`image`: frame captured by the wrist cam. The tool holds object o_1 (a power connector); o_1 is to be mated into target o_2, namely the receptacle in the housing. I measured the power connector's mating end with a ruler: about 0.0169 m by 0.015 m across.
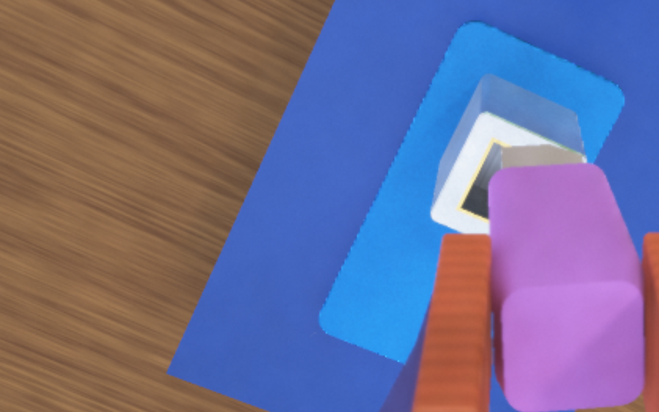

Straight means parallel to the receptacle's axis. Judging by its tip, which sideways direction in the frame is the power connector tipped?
Left
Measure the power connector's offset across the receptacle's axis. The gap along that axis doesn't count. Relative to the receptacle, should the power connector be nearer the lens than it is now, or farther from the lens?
Farther
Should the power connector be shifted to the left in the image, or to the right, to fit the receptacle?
It should be shifted to the left.
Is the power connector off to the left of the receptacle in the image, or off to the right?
It's off to the right.
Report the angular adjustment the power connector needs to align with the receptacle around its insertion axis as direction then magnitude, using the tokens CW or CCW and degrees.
CW 28
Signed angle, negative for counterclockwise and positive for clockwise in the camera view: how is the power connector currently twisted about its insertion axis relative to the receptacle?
-28°
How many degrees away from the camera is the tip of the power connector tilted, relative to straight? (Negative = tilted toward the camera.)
4°
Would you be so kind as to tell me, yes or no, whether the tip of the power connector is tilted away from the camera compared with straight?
Yes
